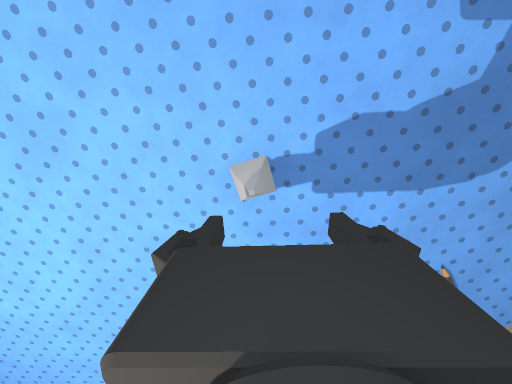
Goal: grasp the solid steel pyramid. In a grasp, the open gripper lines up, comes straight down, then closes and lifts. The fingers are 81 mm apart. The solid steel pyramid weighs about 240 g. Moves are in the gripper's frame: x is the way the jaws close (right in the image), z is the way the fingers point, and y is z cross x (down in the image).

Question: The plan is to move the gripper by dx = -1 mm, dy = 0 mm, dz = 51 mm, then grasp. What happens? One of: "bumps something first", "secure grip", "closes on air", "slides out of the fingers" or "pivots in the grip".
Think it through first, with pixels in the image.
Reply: Open fingertips: [232, 201] and [310, 199]
Their height above the table: 23 mm
Way in: clear.
The fingers overlap it by 13 mm from their tips.
They meet a corner or a slope.
That's too steep for friction to hold.
Answer: slides out of the fingers

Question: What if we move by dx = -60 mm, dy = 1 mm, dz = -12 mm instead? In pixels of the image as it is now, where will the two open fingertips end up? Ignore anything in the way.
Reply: [140, 238] and [250, 235]

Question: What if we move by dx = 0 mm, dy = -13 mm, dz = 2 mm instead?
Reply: [222, 210] and [329, 207]
